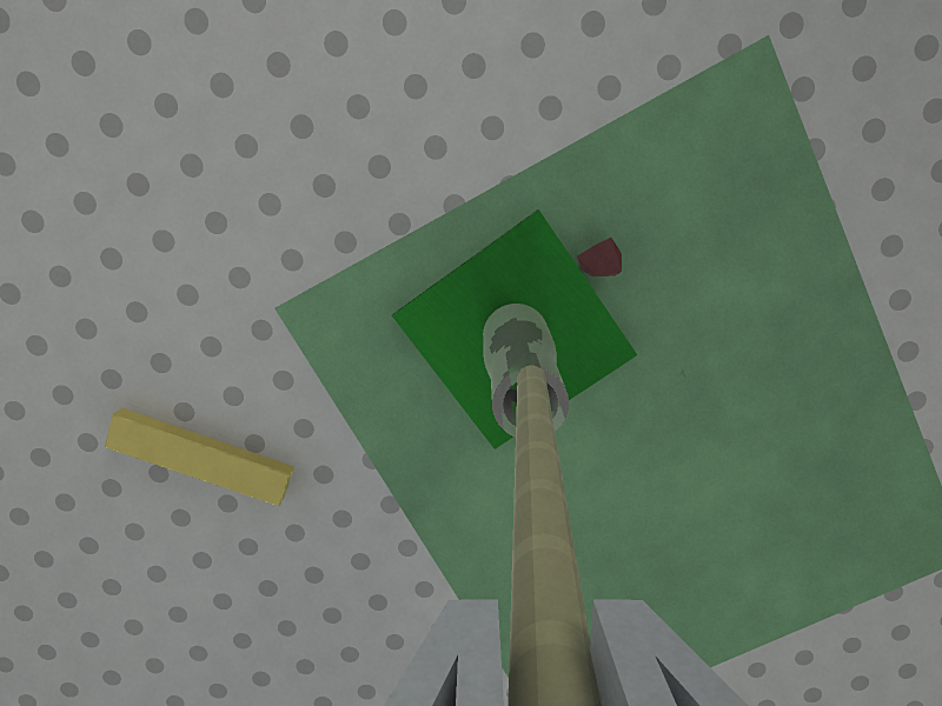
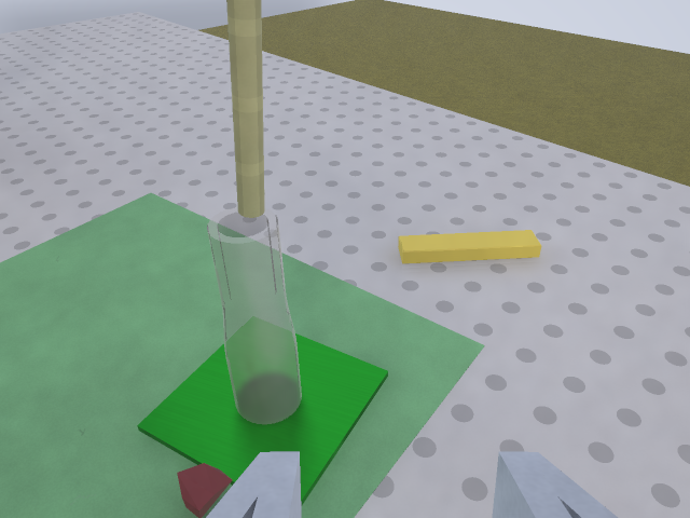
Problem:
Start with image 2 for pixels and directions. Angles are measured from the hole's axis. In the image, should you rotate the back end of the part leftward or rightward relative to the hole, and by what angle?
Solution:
Leftward, 5°
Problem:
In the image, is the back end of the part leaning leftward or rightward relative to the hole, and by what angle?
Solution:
Rightward, 5°
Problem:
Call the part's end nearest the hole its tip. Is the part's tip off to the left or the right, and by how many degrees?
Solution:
The left, 5°
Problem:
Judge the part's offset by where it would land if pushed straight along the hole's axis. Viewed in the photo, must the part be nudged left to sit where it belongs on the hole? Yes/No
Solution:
Yes
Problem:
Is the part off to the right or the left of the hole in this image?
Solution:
The right
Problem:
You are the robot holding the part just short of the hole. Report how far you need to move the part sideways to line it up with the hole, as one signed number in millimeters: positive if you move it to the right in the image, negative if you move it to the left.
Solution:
-3.3 mm
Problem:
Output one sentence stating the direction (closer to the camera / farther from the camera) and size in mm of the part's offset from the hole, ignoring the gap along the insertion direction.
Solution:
The part is 11.6 mm closer to the camera.
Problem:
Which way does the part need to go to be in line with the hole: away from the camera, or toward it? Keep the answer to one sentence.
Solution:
It needs to go away from the camera.
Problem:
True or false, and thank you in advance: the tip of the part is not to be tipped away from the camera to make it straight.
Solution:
True
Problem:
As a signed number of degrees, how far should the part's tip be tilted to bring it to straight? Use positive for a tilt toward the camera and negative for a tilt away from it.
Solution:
+5°
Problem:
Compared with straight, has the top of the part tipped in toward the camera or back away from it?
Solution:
It has tipped 5 degrees in toward the camera.
